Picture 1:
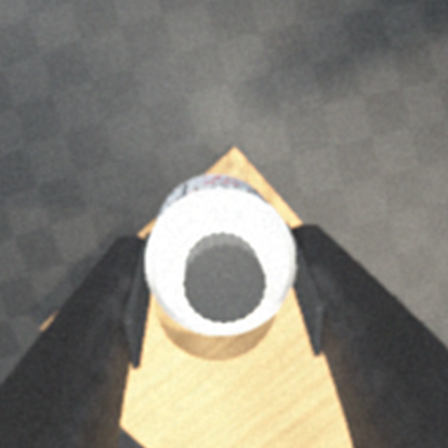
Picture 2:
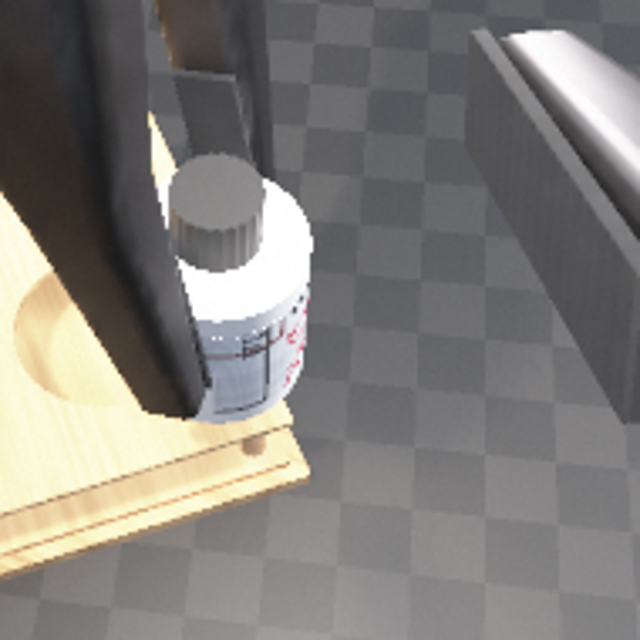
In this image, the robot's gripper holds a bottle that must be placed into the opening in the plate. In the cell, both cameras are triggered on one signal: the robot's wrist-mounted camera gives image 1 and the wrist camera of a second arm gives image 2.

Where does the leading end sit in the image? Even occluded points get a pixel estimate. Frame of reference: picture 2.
[217, 354]

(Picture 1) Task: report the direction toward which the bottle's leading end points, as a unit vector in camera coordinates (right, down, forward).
[-0.05, -0.29, 0.96]

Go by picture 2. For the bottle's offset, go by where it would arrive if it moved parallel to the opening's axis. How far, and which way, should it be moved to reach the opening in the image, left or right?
21.1 mm left

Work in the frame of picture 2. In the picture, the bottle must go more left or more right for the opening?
More left

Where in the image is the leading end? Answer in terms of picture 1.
[215, 230]

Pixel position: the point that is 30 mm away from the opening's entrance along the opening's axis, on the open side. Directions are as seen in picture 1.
[218, 348]

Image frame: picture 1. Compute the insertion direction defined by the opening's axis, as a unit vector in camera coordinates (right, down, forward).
[-0.03, -0.29, 0.96]

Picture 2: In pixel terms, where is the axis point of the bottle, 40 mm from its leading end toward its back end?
[216, 227]

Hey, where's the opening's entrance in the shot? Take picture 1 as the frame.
[216, 306]

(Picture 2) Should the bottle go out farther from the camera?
Yes

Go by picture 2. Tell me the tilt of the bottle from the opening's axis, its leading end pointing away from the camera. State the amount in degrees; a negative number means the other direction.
1.2

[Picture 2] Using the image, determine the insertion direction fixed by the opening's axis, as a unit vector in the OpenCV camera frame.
[0.05, 0.62, 0.78]

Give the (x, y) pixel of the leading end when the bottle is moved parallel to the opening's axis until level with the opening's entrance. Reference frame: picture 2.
[217, 364]

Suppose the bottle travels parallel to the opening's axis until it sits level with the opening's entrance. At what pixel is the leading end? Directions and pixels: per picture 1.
[215, 228]

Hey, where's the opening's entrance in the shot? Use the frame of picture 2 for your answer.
[104, 327]

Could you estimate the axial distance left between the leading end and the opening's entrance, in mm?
3.5 mm

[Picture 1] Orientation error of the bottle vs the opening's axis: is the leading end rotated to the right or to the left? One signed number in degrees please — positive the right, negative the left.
-1.3
